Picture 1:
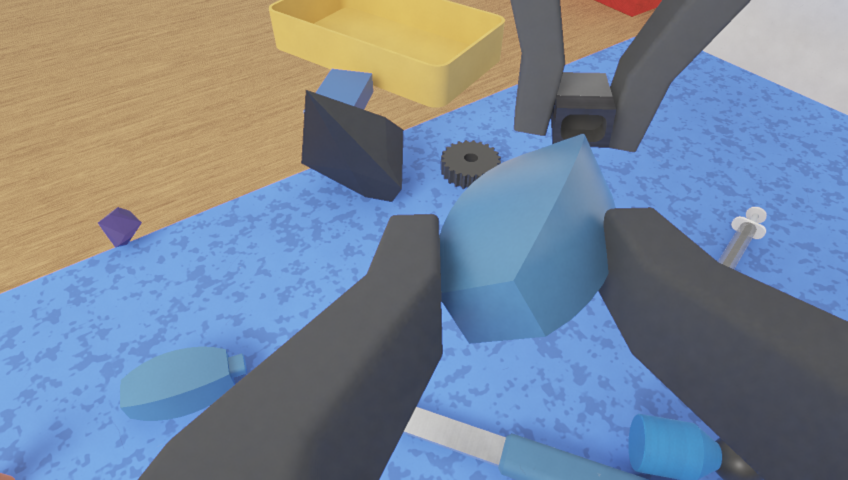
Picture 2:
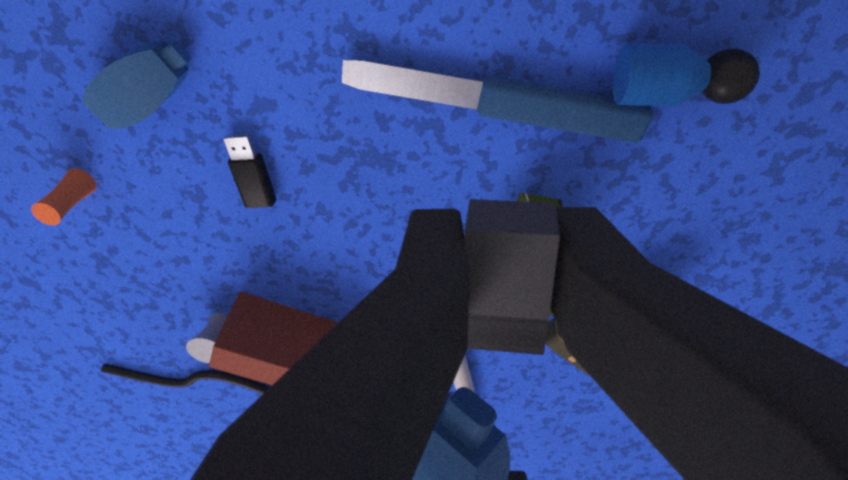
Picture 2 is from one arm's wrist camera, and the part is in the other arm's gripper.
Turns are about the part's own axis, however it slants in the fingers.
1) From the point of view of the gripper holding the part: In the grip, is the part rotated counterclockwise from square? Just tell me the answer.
Yes

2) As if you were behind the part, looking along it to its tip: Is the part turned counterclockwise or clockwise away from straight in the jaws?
Counterclockwise

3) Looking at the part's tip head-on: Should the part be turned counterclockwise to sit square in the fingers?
Yes
